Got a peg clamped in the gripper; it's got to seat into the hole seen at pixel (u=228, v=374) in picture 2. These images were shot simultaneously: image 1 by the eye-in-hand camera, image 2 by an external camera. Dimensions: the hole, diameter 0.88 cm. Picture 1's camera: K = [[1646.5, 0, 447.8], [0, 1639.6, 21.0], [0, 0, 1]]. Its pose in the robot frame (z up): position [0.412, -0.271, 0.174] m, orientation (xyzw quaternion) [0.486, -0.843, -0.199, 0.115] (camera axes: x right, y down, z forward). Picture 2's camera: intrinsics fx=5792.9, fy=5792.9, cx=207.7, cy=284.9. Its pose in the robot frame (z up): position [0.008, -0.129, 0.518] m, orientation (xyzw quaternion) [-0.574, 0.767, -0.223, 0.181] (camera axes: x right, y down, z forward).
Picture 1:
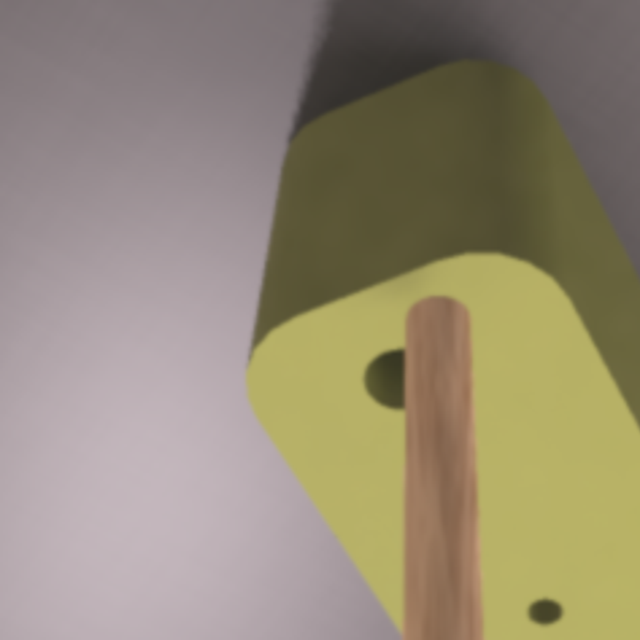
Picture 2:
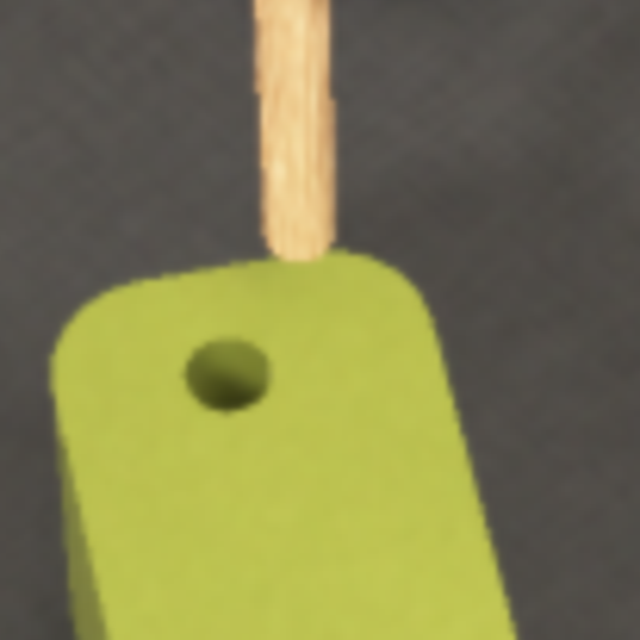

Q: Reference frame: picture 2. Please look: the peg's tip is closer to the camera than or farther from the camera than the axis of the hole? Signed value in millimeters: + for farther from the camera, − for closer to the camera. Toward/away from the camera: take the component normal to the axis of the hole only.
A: 12.3
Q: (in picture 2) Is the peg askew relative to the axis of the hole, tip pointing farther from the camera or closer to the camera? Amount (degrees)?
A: 5 degrees farther
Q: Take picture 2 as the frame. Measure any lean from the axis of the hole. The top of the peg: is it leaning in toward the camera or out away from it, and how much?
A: In toward the camera, 5 degrees
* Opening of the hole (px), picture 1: (402, 379)
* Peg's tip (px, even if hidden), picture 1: (438, 317)
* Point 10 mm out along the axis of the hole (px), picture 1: (400, 439)
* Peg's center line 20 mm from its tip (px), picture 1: (440, 460)
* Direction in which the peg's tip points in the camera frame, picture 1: [-0.02, -0.53, 0.85]
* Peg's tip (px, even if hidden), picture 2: (299, 234)
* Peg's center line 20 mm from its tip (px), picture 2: (296, 136)
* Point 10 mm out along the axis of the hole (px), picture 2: (226, 320)
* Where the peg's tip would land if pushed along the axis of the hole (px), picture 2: (299, 271)
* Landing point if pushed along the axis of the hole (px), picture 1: (438, 279)
